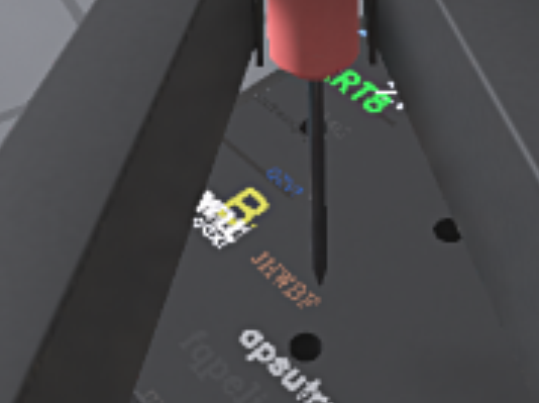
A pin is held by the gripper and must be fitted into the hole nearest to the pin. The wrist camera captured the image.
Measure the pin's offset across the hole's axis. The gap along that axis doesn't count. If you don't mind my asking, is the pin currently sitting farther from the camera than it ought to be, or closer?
farther

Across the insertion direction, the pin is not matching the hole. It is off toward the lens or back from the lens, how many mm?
Back from the lens, 0.8 mm.

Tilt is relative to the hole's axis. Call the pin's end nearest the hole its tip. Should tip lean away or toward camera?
away

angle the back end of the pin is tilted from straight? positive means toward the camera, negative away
-7°

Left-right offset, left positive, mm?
-1.8 mm

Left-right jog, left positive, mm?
1.8 mm
